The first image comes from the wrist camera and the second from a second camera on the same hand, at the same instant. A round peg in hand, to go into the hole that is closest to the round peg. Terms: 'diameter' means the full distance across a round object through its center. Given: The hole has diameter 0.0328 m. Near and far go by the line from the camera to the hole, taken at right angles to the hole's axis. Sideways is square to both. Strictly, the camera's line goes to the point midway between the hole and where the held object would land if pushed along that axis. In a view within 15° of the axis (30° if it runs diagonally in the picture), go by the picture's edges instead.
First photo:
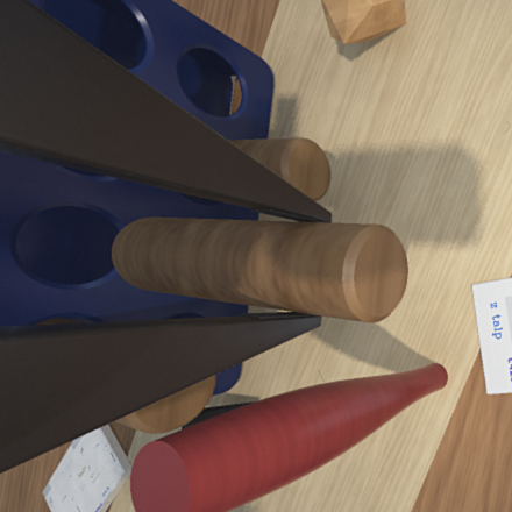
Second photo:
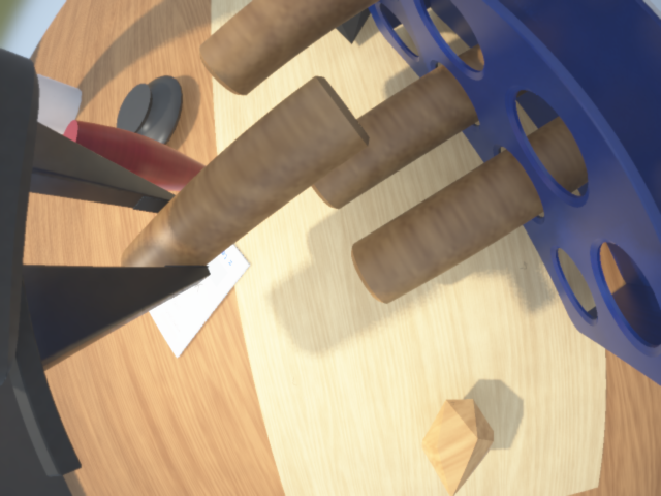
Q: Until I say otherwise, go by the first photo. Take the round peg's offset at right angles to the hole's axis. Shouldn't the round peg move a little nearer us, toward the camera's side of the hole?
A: Yes
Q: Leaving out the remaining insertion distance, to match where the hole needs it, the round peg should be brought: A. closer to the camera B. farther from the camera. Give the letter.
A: A
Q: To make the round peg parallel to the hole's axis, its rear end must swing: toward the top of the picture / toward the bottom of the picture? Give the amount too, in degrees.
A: 1 degree down
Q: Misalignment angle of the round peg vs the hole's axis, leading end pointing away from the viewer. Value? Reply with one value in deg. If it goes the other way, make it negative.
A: 1
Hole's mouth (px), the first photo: (76, 246)
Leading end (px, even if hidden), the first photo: (155, 254)
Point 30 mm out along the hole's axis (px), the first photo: (120, 251)
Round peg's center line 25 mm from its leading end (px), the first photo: (196, 257)
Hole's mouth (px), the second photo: (447, 30)
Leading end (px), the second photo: (347, 107)
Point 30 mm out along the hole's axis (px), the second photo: (368, 78)
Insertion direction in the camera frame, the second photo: [0.81, -0.50, -0.31]
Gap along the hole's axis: 40.7 mm
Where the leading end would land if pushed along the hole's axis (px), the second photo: (449, 42)
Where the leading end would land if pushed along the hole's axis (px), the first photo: (95, 246)
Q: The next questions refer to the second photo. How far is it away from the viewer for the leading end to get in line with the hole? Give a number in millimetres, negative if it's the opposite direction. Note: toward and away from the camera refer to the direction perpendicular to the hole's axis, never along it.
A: -4.7
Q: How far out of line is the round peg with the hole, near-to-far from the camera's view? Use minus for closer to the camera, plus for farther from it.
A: +4.7 mm
